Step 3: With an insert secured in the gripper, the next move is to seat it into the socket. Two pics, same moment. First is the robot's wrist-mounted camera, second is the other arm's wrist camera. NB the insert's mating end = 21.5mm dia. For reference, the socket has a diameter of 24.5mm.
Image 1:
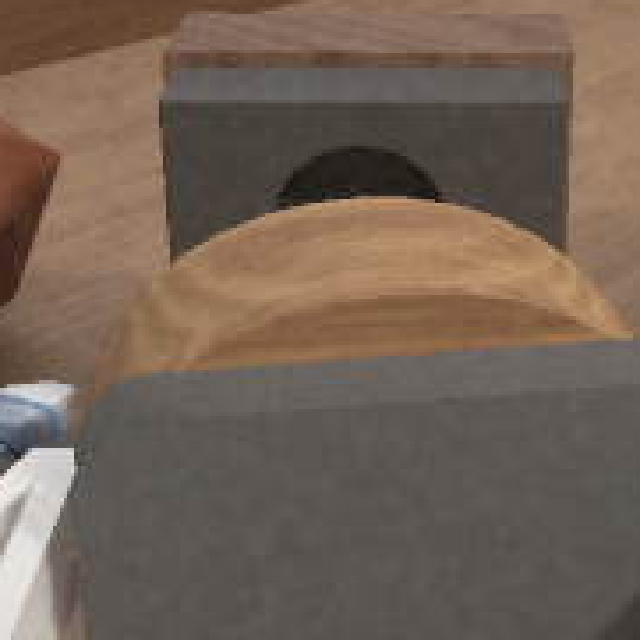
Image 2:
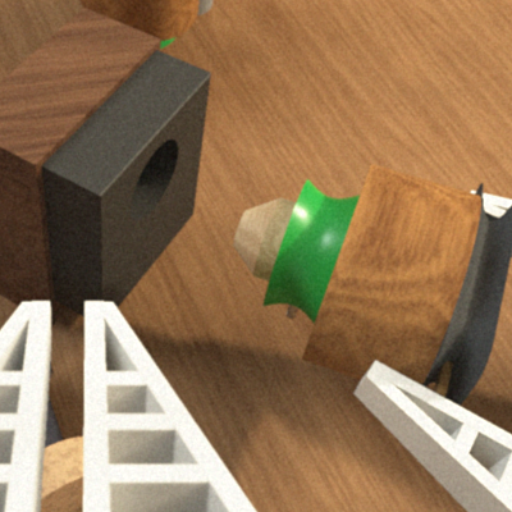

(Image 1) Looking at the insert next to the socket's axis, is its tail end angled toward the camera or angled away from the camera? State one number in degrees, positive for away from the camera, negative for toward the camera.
-2
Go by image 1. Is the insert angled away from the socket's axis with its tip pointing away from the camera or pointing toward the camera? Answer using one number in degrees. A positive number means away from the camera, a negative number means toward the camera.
+2
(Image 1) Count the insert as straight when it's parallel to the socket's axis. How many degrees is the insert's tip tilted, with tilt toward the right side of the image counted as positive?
-10°
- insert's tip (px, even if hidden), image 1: [334, 309]
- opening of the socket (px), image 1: [361, 233]
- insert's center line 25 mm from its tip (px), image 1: [362, 396]
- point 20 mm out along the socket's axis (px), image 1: [354, 287]
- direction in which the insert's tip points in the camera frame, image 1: [-0.18, -0.41, 0.90]
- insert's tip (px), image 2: [239, 228]
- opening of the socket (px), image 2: [155, 180]
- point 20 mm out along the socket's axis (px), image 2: [218, 211]
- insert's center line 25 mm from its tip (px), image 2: [333, 258]
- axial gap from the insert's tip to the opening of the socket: 27.5 mm
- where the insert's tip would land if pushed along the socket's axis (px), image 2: [151, 184]
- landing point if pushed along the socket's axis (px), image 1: [346, 233]
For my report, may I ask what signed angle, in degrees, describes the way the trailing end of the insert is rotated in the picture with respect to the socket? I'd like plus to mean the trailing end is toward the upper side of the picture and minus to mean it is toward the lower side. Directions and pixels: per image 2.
+8°
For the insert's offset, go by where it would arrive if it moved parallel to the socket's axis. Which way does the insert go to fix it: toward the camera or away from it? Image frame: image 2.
Away from the camera, 1.3 mm.
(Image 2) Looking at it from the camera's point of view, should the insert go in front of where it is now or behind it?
behind
